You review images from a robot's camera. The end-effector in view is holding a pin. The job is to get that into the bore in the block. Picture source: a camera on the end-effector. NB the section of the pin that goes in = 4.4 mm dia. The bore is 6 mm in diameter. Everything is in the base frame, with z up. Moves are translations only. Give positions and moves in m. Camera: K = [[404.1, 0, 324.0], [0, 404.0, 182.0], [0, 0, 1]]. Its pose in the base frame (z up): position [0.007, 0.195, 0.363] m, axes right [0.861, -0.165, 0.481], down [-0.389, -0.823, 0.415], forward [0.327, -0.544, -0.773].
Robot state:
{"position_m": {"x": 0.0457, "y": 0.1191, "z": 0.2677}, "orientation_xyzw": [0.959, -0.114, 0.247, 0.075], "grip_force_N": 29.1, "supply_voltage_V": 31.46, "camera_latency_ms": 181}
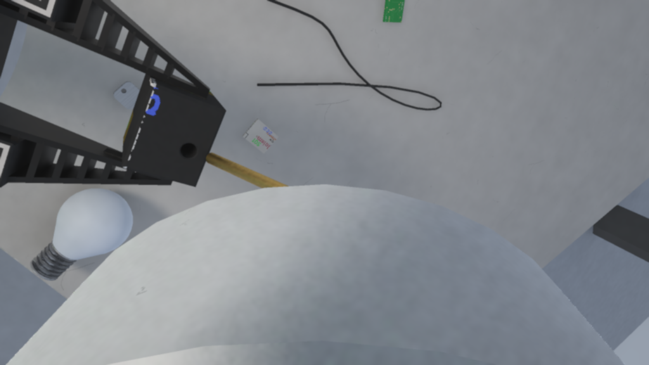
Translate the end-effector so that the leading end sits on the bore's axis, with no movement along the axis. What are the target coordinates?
{"x": 0.0392, "y": 0.1242, "z": 0.2668}

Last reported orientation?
[0.959, -0.114, 0.247, 0.075]
